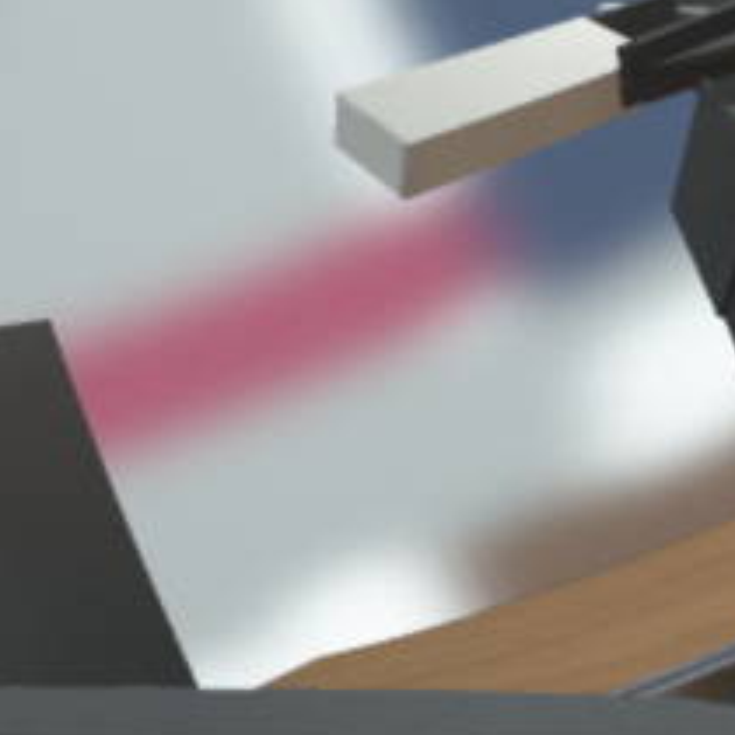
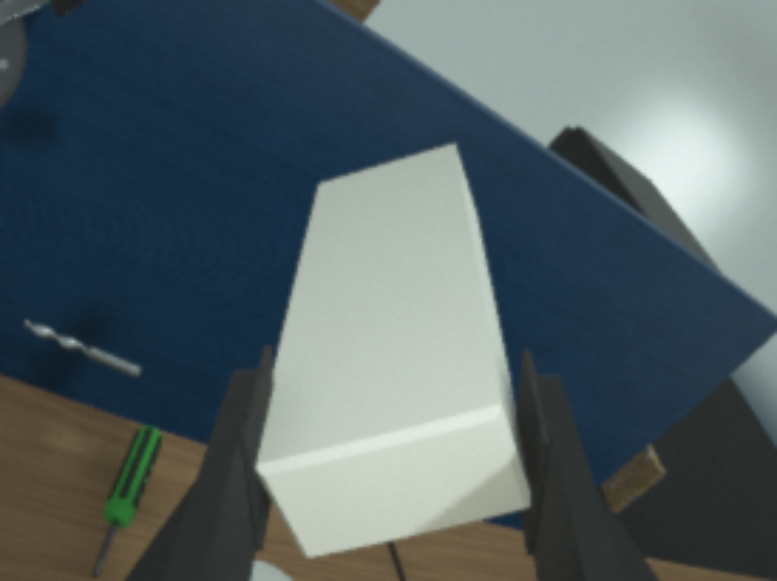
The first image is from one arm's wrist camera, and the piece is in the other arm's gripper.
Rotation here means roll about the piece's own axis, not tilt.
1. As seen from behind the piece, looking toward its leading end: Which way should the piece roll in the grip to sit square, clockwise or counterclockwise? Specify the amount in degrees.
Clockwise, 19 degrees
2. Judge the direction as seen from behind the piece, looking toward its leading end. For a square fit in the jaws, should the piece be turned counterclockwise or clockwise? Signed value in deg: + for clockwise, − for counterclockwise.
19
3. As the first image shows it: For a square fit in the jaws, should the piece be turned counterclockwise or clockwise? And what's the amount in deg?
Counterclockwise, 19 degrees
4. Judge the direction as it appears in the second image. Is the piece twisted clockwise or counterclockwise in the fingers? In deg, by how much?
Counterclockwise, 19 degrees
